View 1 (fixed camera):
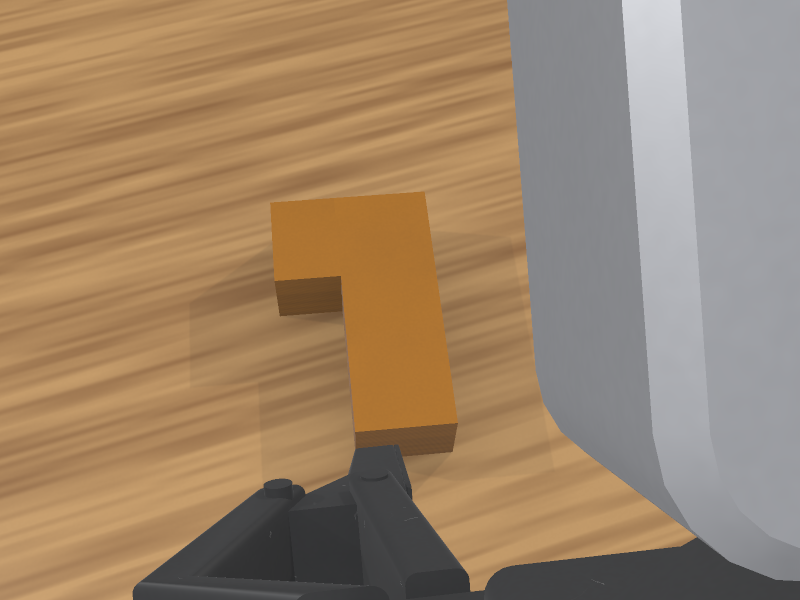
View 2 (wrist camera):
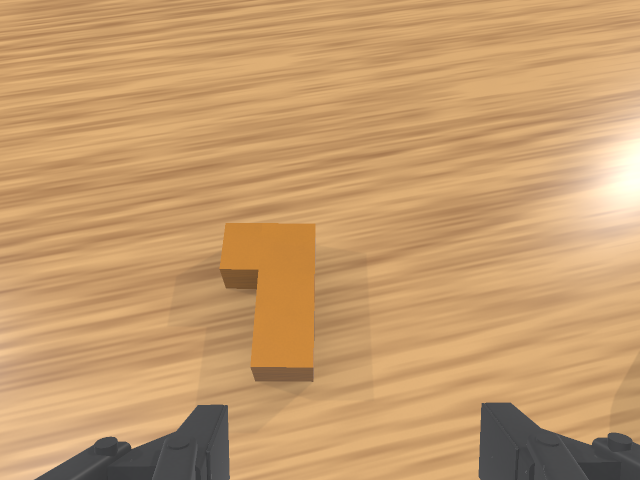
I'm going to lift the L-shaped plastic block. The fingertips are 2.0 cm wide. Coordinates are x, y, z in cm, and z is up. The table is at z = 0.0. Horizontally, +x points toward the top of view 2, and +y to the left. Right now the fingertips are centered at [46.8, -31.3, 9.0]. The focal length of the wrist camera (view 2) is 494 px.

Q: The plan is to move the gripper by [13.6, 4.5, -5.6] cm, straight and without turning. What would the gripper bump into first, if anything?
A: Nothing
